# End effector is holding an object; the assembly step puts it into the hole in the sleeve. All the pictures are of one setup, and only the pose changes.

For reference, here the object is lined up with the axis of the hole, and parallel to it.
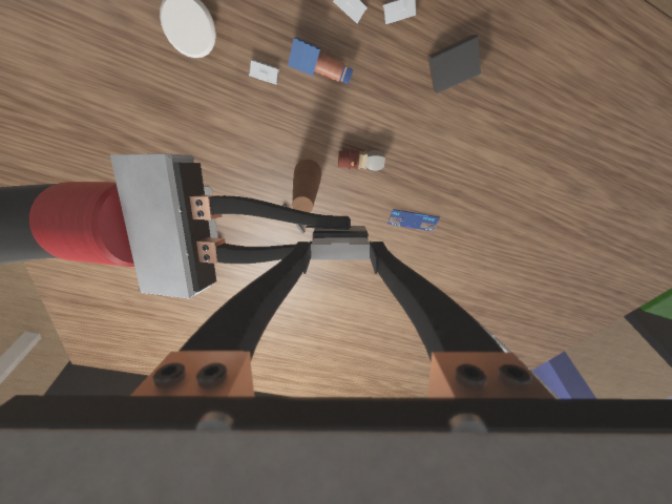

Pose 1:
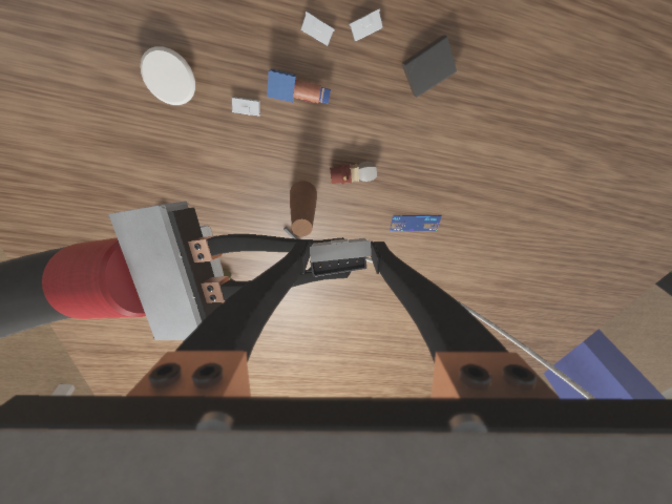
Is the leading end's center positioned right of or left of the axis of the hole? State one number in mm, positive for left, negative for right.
-0.9
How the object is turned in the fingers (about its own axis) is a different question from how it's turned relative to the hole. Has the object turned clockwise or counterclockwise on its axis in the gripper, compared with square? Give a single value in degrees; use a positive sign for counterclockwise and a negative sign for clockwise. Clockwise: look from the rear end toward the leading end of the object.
6
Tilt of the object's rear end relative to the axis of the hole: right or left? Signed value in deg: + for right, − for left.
1
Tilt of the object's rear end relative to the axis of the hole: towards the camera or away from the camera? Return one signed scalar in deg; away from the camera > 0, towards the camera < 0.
-6
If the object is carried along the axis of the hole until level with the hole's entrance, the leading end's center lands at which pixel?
[339, 246]

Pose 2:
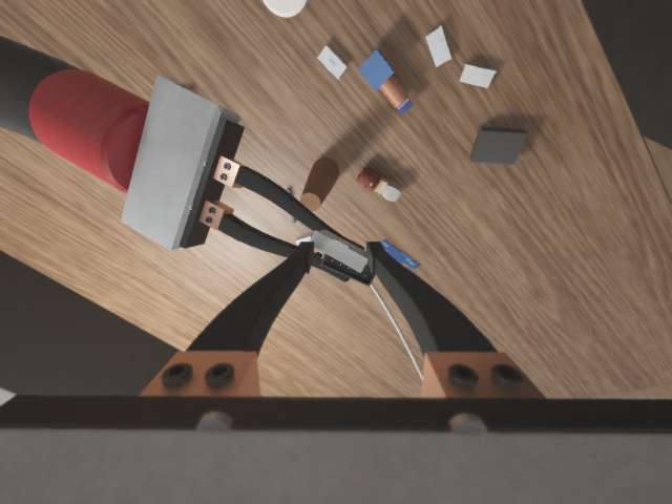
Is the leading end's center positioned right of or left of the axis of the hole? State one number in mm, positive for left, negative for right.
1.8
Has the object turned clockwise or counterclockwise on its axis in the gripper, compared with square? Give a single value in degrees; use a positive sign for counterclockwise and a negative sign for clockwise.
-27
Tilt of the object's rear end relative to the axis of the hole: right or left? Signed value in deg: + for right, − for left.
-14
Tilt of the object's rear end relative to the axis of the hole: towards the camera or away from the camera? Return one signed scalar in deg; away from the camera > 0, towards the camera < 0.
-9
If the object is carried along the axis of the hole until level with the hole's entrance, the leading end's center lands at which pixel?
[344, 245]

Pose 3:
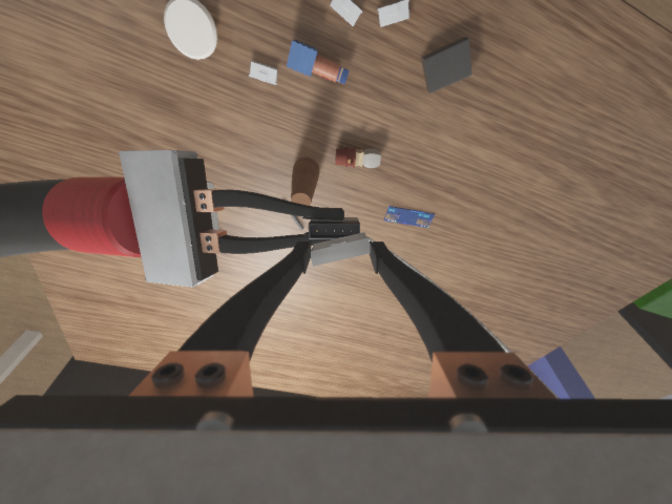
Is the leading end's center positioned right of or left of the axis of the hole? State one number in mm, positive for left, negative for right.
-4.2
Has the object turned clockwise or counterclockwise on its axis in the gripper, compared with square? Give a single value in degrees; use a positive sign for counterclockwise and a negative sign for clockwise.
13
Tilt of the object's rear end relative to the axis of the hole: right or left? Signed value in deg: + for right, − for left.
0
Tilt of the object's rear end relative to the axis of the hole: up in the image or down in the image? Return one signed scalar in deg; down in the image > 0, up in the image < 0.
0
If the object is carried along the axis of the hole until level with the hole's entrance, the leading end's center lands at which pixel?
[340, 236]

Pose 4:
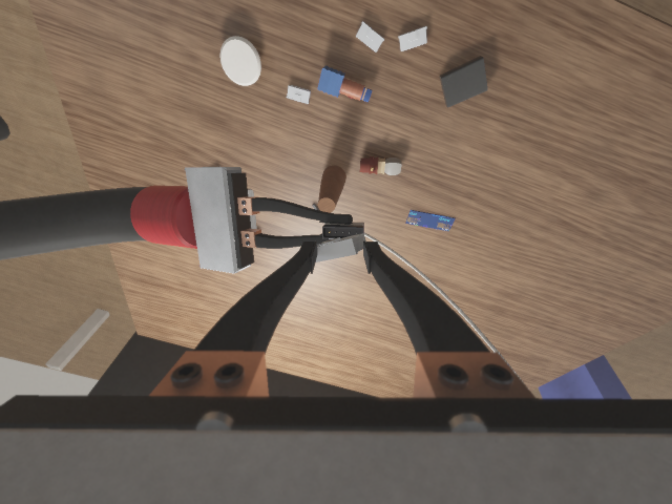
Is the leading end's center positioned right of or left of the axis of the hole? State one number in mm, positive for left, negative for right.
-9.2
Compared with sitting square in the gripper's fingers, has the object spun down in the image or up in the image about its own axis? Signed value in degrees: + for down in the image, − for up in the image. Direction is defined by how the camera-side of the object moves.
-19
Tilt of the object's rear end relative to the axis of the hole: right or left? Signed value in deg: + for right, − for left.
-22
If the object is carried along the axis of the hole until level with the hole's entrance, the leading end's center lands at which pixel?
[353, 223]
